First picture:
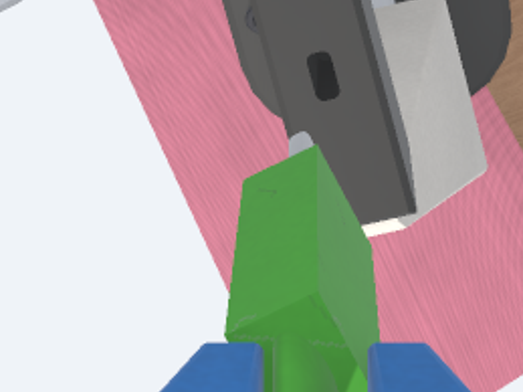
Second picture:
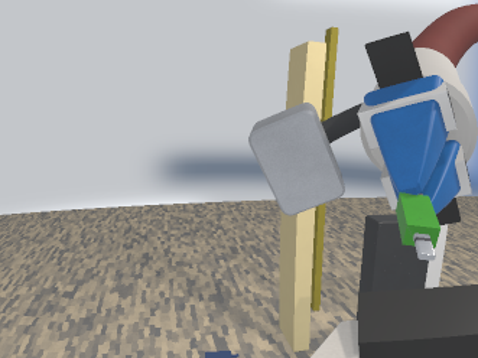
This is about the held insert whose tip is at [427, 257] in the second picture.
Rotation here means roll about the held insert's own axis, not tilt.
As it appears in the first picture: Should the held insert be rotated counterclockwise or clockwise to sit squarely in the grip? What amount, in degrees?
Clockwise, 27°

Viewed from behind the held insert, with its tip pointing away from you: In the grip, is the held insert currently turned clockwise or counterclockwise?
Counterclockwise

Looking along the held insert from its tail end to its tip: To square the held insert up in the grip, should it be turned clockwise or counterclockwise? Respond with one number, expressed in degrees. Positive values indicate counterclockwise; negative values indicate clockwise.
-27
